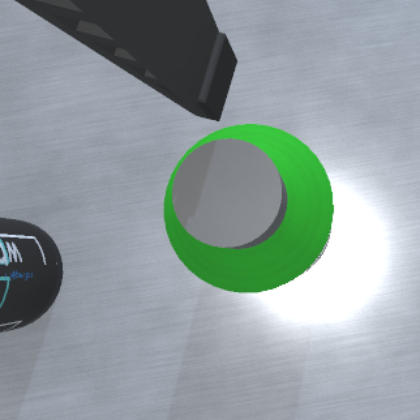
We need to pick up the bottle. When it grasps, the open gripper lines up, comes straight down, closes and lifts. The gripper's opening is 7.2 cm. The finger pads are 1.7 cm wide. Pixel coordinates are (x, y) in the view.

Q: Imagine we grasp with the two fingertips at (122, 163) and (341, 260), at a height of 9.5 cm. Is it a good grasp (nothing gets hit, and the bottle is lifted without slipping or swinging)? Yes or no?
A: Yes
